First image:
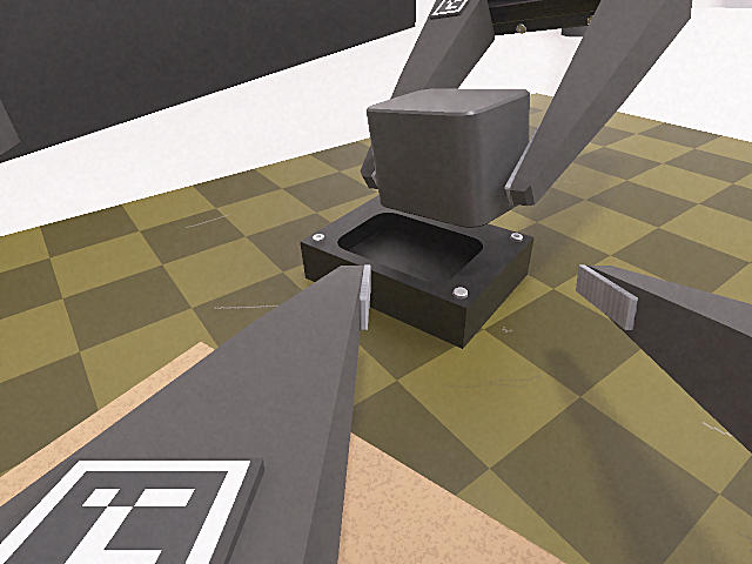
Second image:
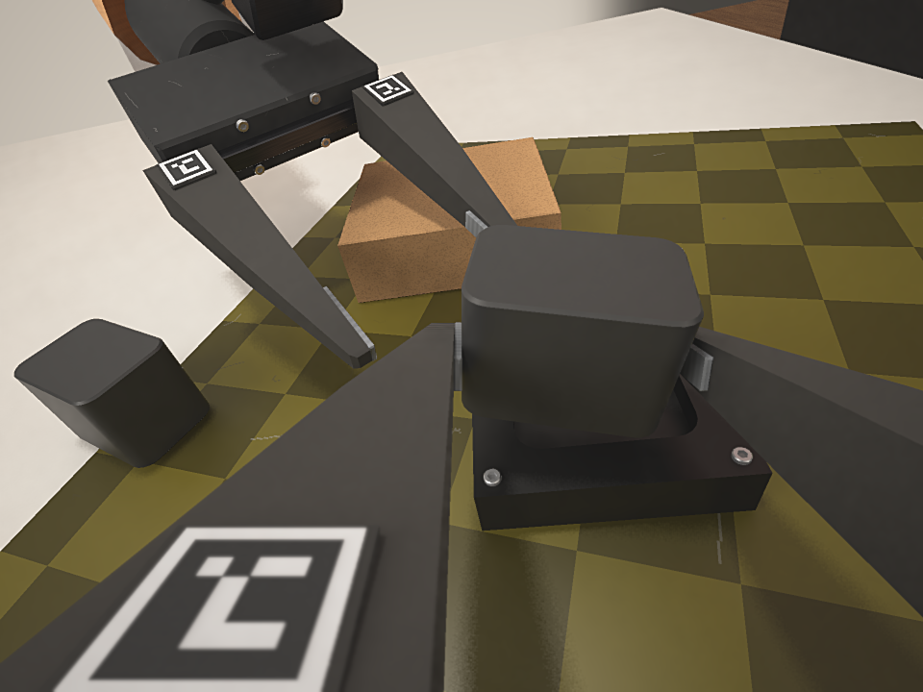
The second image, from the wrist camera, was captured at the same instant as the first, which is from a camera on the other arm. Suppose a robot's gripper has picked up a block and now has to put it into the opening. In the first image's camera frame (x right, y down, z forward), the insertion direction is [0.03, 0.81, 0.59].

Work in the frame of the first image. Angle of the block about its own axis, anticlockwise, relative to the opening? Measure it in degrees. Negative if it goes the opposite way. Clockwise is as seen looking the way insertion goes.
-10
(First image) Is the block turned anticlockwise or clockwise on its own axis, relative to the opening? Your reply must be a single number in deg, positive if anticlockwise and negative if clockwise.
-10
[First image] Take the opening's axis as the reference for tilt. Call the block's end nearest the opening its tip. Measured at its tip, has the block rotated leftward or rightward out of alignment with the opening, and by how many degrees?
Rightward, 7°
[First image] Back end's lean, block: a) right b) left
b
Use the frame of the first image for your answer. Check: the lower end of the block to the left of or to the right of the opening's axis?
right
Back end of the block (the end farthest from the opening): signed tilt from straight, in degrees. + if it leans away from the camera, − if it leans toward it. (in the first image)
5°
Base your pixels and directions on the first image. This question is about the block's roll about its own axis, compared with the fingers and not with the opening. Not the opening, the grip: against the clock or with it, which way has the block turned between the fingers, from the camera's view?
with
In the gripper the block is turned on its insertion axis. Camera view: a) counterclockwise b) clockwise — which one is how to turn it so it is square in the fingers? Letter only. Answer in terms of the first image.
a
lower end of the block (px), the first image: (451, 201)
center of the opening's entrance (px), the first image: (409, 243)
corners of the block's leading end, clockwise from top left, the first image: (376, 205), (432, 179), (532, 196), (476, 230)
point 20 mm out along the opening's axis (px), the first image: (409, 198)
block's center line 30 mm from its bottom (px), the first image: (445, 120)
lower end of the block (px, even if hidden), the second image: (558, 380)
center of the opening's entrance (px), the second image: (596, 394)
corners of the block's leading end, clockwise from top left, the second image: (479, 332), (643, 350), (656, 440), (460, 413)
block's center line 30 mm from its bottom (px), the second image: (574, 292)
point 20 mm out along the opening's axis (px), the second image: (598, 347)
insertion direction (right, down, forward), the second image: [0.15, 0.74, 0.66]
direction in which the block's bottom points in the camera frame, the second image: [0.00, 0.74, 0.67]
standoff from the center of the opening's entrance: 18.3 mm
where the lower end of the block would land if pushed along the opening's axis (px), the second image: (559, 421)
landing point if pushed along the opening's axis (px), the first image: (448, 242)
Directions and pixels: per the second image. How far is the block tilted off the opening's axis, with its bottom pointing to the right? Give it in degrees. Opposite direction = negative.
-9
